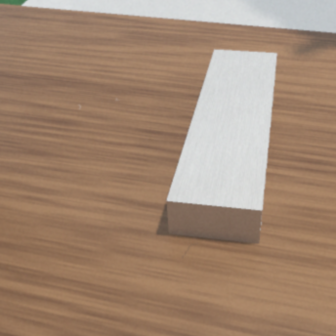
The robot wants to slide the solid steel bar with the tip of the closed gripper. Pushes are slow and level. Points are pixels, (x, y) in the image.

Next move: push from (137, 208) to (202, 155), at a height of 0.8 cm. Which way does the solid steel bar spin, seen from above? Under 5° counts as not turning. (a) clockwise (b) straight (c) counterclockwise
c
